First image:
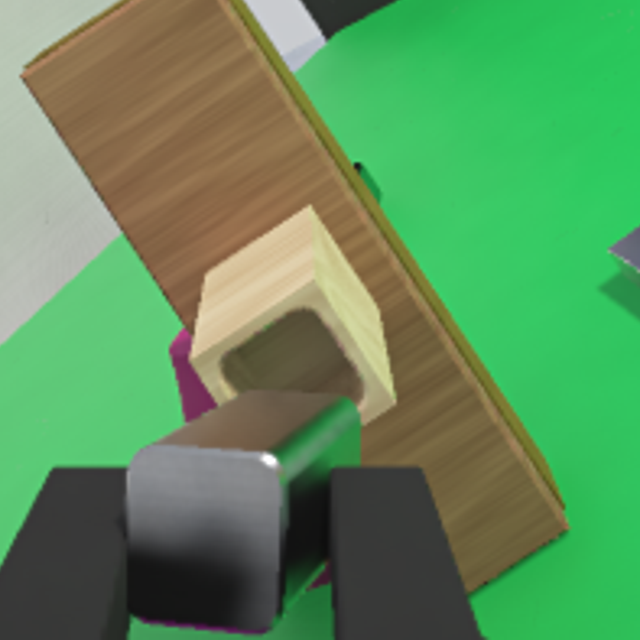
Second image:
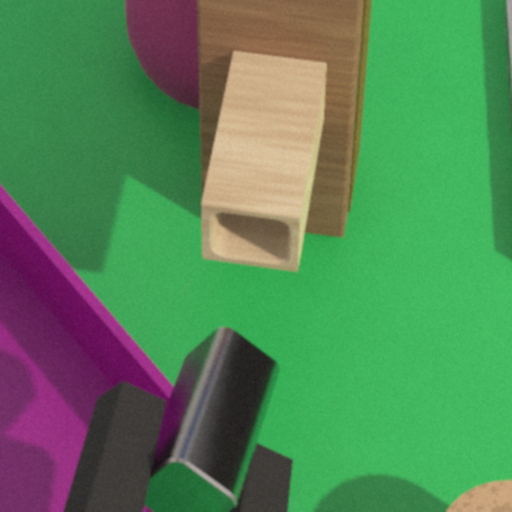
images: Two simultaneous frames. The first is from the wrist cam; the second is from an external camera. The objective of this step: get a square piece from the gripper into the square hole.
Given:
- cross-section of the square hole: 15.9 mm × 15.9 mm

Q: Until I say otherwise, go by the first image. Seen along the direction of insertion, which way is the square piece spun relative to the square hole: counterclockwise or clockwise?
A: It's spun clockwise.
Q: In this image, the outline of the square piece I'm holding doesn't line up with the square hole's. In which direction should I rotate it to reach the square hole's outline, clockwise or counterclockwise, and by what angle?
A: Counterclockwise, 33°.
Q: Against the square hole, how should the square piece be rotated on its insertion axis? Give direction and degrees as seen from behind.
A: Anticlockwise 33°
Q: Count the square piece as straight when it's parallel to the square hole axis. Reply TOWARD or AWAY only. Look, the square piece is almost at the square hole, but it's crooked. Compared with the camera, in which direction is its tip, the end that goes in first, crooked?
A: AWAY
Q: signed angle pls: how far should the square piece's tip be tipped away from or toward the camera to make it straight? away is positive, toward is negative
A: -13°
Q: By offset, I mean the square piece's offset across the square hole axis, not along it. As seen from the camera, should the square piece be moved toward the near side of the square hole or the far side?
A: far
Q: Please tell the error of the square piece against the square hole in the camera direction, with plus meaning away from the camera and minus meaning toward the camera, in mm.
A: -2.0 mm
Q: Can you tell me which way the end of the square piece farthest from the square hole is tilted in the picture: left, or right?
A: Left
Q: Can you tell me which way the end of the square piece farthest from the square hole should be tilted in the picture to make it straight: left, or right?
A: Right
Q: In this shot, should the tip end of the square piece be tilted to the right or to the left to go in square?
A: It should be tilted to the left.
